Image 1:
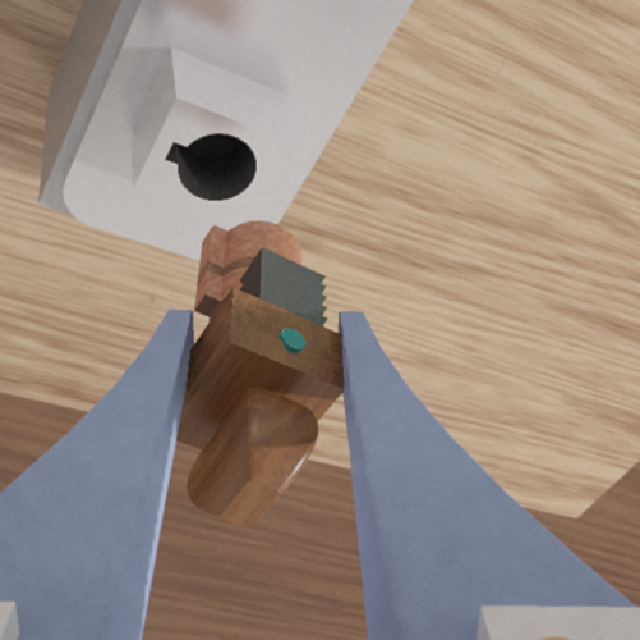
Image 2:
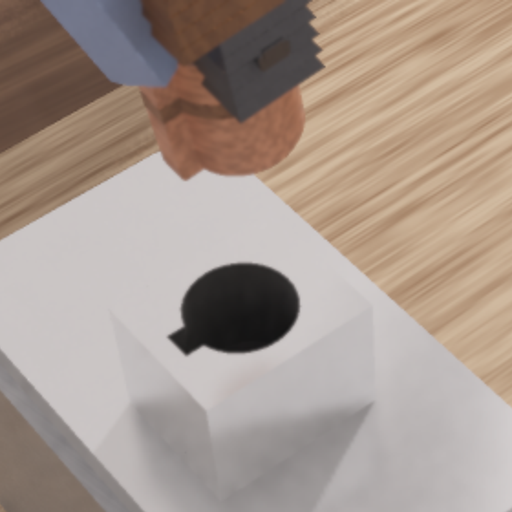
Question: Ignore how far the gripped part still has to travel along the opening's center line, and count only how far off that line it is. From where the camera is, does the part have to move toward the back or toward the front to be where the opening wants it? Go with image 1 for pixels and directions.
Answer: front

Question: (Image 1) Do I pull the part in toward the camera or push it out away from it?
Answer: Pull it in toward the camera, 1.1 mm.

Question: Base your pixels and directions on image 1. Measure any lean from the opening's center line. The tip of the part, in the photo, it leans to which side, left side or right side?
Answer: right

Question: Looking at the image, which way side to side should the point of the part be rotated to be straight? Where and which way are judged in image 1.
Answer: Left

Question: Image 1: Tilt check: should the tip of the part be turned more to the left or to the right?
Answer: left

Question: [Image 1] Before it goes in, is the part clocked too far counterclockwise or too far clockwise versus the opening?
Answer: clockwise

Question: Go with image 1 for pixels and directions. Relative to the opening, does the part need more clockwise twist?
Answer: No.

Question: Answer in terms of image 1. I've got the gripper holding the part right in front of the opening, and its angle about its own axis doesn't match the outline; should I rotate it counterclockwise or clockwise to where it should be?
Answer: Rotate it 2° counterclockwise.

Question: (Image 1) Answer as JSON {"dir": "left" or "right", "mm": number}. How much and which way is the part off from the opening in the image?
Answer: {"dir": "right", "mm": 5.3}

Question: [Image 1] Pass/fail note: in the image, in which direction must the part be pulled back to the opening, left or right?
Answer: Left

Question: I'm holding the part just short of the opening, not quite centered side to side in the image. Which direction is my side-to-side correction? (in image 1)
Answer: Leftward.

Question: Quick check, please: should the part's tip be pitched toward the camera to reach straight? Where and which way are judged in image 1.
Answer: Yes
